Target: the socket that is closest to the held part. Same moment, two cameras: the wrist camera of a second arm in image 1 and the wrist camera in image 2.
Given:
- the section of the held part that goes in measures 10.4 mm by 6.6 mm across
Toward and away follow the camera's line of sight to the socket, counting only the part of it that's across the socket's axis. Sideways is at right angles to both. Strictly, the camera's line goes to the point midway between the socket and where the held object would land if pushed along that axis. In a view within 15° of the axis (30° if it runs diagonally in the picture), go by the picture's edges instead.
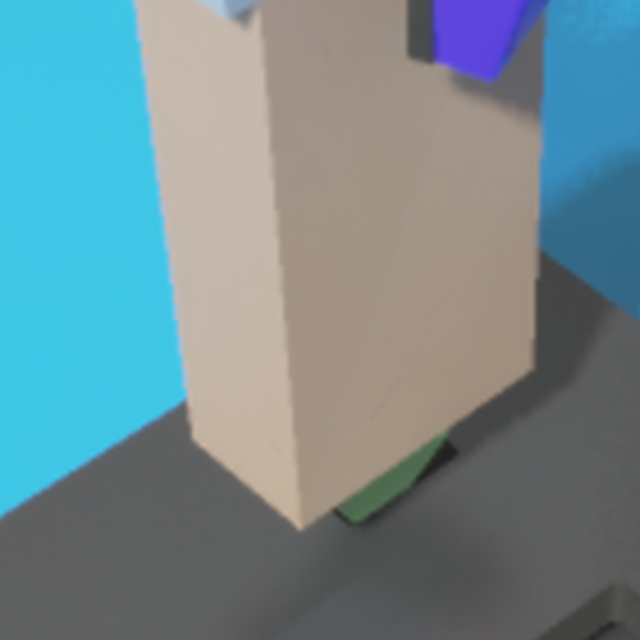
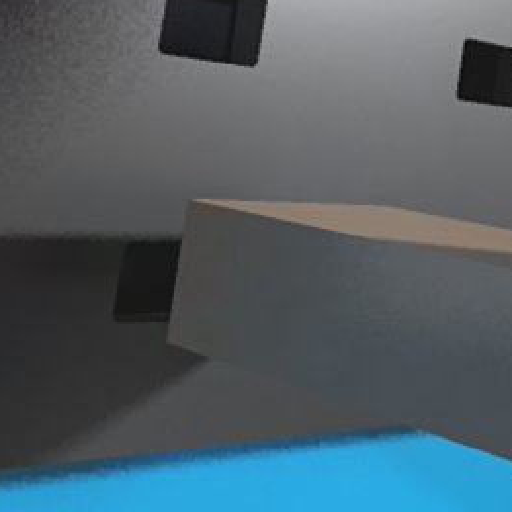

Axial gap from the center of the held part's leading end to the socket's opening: 2 mm
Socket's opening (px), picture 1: [376, 464]

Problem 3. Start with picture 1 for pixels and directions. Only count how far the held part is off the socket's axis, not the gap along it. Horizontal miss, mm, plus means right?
-1 mm

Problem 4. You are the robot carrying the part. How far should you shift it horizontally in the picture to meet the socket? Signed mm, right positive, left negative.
+1 mm
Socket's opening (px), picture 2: [172, 282]
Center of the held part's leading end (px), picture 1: [368, 490]
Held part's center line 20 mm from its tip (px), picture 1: [358, 278]
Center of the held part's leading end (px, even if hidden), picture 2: [223, 253]
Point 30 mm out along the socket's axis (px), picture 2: [411, 352]
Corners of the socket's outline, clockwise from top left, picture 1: [289, 475], [400, 402], [463, 453], [352, 528]

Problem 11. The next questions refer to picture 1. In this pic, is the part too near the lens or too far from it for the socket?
Too near
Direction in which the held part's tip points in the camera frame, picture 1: [0.01, 0.58, 0.82]
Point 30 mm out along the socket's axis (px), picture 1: [363, 132]
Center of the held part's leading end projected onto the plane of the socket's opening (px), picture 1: [369, 509]

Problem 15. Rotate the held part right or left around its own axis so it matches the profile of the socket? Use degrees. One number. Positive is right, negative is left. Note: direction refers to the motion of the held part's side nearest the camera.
-1
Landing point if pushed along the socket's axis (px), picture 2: [209, 249]
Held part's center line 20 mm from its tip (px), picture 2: [376, 292]

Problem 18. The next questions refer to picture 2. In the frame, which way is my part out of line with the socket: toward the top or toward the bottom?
top

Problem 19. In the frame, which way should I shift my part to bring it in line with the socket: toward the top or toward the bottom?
bottom

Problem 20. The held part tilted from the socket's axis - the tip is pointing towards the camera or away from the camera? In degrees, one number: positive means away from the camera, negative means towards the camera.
0
